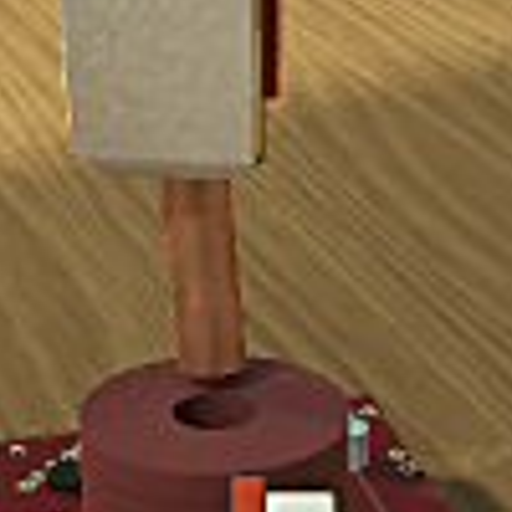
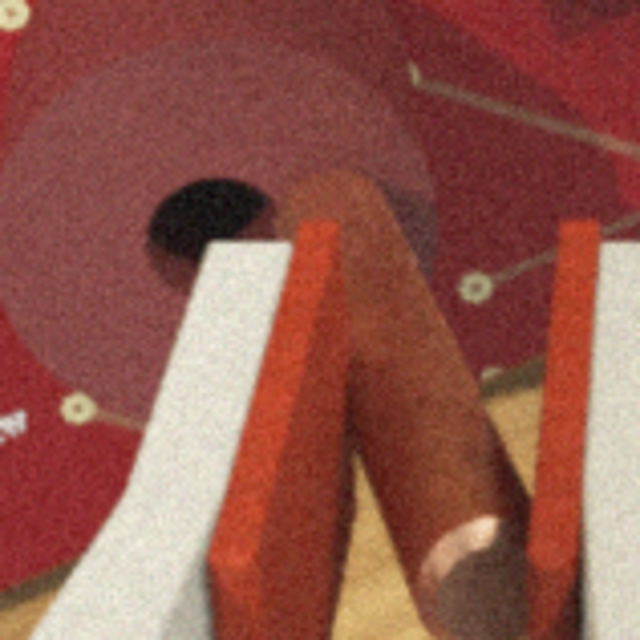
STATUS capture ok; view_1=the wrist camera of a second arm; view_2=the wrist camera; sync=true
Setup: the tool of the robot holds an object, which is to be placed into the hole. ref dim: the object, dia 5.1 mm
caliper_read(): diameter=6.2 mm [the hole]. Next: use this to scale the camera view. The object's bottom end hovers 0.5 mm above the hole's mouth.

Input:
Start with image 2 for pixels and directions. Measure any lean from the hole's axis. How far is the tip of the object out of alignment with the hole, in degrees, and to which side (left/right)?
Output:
6 degrees, left
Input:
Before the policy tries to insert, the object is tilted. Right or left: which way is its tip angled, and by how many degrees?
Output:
Left, 6 degrees
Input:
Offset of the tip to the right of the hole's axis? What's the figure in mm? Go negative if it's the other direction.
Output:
5.0
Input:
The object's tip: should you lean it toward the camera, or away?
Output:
toward
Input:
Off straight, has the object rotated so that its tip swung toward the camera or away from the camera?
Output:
Away from the camera
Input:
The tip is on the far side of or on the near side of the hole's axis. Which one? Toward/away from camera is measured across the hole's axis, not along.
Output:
near side
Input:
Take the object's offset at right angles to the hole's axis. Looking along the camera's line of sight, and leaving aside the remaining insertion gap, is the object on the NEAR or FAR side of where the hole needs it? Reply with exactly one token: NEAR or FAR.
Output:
NEAR
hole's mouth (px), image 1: (215, 411)
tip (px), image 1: (212, 374)
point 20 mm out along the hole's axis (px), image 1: (209, 146)
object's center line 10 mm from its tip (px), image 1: (200, 243)
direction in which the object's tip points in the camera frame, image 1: [0.08, 0.96, 0.28]
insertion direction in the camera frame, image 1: [0.01, 0.92, 0.40]
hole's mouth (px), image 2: (216, 240)
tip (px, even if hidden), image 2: (330, 218)
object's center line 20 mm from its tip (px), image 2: (413, 411)
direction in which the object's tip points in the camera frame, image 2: [-0.28, -0.30, 0.91]
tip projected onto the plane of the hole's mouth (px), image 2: (330, 213)
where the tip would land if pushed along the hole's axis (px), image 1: (213, 380)
